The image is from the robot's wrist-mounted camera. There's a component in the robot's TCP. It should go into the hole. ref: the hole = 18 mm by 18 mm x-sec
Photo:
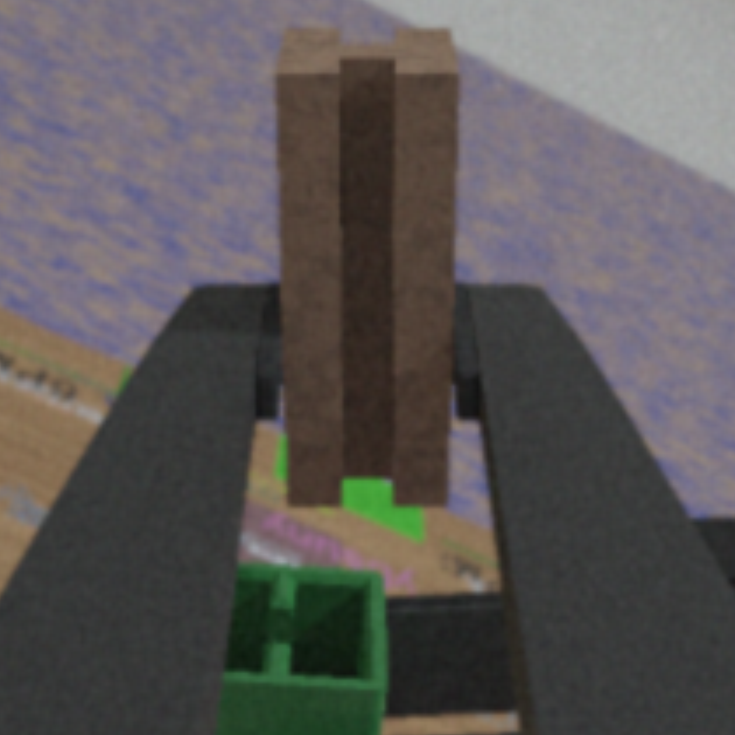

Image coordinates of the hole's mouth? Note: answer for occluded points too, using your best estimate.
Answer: (279, 619)
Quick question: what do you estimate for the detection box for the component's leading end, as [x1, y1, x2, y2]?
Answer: [287, 428, 447, 508]
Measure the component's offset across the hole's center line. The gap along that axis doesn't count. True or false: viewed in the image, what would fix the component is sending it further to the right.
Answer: False
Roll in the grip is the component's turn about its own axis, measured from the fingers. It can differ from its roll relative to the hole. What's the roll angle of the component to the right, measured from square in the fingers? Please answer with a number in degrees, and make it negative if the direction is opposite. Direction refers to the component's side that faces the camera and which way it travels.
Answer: 0
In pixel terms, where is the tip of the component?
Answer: (367, 466)
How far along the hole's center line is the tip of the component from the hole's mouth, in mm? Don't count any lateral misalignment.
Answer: 18.8 mm
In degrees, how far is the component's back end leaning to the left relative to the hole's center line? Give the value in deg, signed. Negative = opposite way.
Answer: 4
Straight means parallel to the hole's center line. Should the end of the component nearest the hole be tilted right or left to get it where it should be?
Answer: left
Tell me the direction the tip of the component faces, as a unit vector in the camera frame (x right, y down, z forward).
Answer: [0.00, 0.91, 0.42]
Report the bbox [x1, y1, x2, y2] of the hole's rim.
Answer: [186, 570, 364, 674]
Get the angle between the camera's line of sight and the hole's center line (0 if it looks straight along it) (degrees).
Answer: 57 deg
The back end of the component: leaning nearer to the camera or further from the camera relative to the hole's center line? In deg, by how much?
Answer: nearer, 3 deg
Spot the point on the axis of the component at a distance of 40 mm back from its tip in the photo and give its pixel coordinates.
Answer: (367, 85)
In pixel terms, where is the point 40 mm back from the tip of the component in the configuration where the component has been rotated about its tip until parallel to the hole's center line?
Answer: (400, 80)
